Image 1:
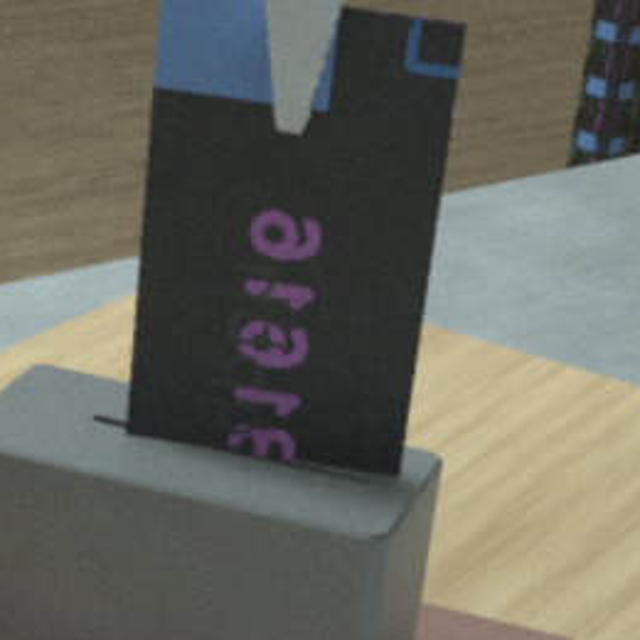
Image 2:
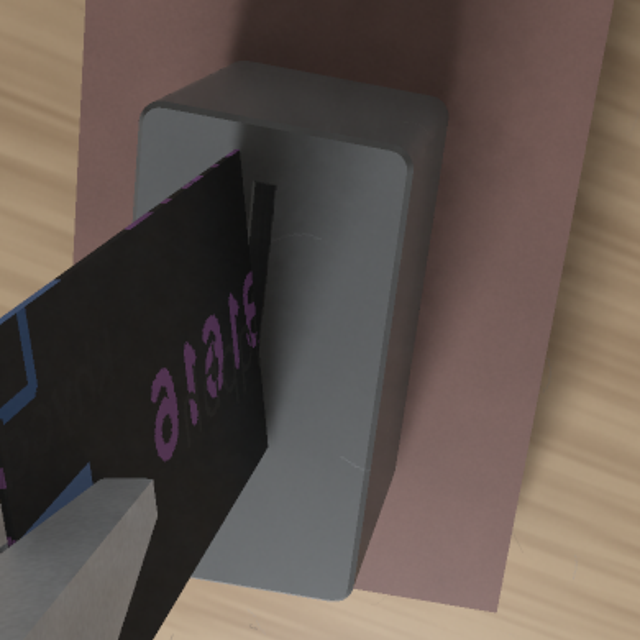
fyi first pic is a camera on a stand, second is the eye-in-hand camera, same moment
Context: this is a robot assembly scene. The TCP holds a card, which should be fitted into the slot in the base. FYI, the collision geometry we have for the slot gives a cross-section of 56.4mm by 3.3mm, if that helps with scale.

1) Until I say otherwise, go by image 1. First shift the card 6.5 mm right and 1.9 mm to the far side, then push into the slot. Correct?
Not yet. That move goes the wrong way. Turn the card 10.6° clockwise, as seen from its tail end. Shift the card 6.5 mm left and 1.9 mm to the far side. Then push it straight in.
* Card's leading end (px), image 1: [262, 455]
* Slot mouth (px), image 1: [229, 448]
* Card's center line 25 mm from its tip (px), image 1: [276, 333]
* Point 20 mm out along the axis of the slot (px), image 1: [239, 351]
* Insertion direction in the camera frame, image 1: [-0.11, 0.86, 0.50]
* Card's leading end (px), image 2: [252, 304]
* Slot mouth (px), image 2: [248, 340]
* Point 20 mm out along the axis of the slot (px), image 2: [212, 386]
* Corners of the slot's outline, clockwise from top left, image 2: [254, 182], [274, 186], [243, 484], [225, 481]
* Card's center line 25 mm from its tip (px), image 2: [206, 359]
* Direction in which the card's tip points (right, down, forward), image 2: [0.01, -0.33, 0.94]
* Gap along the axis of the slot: 0.1 mm
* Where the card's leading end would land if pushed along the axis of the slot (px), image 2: [252, 304]
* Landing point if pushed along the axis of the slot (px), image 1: [262, 456]
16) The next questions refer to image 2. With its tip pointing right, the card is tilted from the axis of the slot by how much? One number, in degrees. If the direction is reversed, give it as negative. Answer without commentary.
0.0
